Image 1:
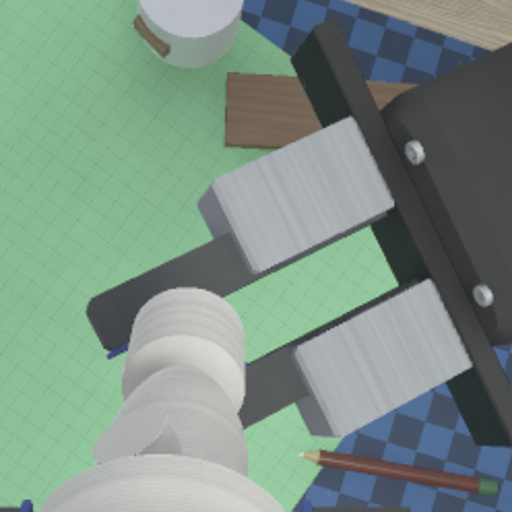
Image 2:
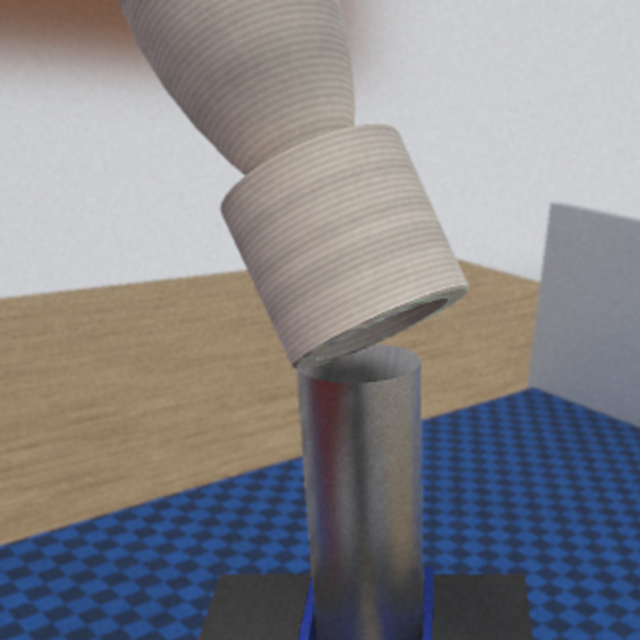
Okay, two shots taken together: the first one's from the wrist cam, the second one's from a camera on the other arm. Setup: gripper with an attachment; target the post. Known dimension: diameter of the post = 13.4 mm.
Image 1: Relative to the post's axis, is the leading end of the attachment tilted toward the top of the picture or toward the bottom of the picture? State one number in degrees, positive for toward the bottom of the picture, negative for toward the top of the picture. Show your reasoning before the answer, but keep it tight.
Leading end at (188, 337)
30 mm back along its center line: (177, 438)
If it were straight, that would be at (204, 328)
The difference has a component of 110.3 px toward the bottom of the picture
At about 7.05 px/mm, that's 110.3 / 7.05 = 15.6 mm
Its back end leans asin(15.6 / 30) = 31° that way, so its leading end points toward the top of the picture
=> -31

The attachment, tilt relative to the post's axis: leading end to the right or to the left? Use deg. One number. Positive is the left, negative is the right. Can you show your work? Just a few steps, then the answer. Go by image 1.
Leading end at (188, 337)
30 mm back along its center line: (177, 438)
If it were straight, that would be at (204, 328)
The difference has a component of 24.1 px to the left
At about 7.03 px/mm, that's 24.1 / 7.03 = 3.4 mm
Its back end leans asin(3.4 / 30) = 7° that way, so its leading end points to the right
=> -7

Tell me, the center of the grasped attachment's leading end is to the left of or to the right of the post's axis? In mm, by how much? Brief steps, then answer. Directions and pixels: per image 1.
Leading end at (188, 337), post at (166, 368)
Gap along the axis ≈ 5.1 mm
Pushed straight on, it lands at (186, 338)
Its miss has a component of 19.8 px to the right
Scale that way ≈ 5.65 px/mm
Offset = 19.8 / 5.65 = 3.5 mm
=> right, 3.5 mm

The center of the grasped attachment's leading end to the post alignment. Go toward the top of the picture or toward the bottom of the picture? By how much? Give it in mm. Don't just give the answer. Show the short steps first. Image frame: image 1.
Leading end at (188, 337), post at (166, 368)
Gap along the axis ≈ 5.1 mm
Pushed straight on, it lands at (186, 338)
Its miss has a component of 29.7 px toward the top of the picture
Scale that way ≈ 5.65 px/mm
Offset = 29.7 / 5.65 = 5.3 mm
=> down, 5.3 mm

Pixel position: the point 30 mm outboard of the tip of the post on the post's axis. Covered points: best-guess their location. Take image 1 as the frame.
(177, 366)

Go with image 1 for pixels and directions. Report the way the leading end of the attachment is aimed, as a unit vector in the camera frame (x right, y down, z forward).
[0.02, -0.53, 0.84]

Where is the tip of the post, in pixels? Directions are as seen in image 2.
(358, 362)

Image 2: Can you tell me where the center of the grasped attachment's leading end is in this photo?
(382, 330)

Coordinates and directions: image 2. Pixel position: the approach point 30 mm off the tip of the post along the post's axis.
(344, 56)

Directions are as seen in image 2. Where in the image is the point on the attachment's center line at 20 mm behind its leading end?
(297, 145)

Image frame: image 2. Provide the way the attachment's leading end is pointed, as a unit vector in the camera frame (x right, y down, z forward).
[0.42, 0.91, 0.05]

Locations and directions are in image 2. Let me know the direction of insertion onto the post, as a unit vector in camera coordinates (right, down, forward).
[0.00, 0.91, 0.42]

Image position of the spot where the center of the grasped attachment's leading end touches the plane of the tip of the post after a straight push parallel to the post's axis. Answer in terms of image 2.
(383, 379)
